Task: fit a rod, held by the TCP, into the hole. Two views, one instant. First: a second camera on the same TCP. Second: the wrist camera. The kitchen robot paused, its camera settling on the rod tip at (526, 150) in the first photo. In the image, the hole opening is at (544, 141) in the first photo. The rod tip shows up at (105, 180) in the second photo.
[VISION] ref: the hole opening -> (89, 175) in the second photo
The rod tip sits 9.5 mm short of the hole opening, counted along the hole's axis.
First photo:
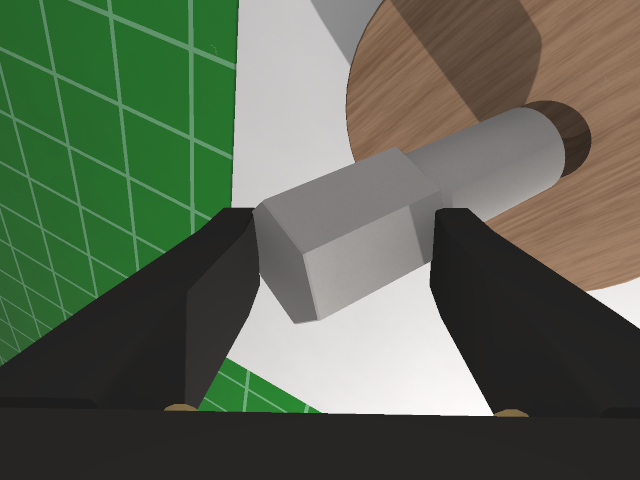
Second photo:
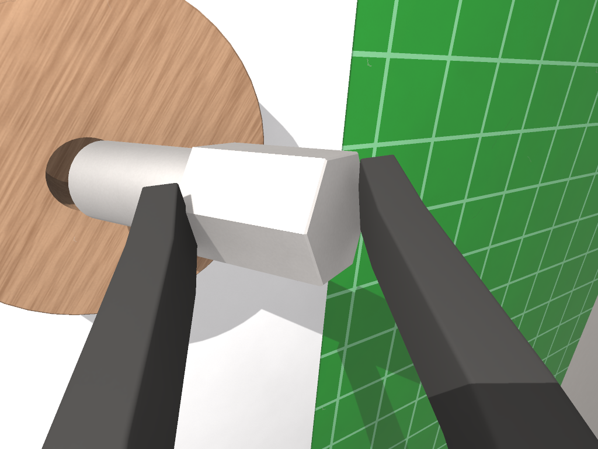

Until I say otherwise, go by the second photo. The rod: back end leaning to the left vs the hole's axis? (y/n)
no
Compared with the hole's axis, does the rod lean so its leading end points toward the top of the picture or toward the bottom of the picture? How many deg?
down, 5.0°
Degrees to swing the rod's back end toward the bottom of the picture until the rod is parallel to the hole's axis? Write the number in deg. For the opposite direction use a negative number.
+5.0
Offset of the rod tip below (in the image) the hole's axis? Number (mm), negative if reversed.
0
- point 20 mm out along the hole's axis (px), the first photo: (531, 167)
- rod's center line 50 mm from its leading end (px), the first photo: (412, 203)
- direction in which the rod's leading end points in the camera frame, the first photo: [0.83, -0.38, 0.41]
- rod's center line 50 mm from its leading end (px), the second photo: (208, 196)
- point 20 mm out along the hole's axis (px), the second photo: (100, 192)
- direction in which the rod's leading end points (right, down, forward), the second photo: [-0.86, -0.15, 0.49]
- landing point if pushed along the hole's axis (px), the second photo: (100, 172)
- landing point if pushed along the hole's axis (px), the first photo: (532, 138)
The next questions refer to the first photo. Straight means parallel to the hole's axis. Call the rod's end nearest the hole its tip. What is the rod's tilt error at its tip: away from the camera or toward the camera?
The tip is off by 8.2° toward the camera.
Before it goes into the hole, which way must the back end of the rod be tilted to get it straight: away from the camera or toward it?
The back end must be tilted 8.2° toward the camera.
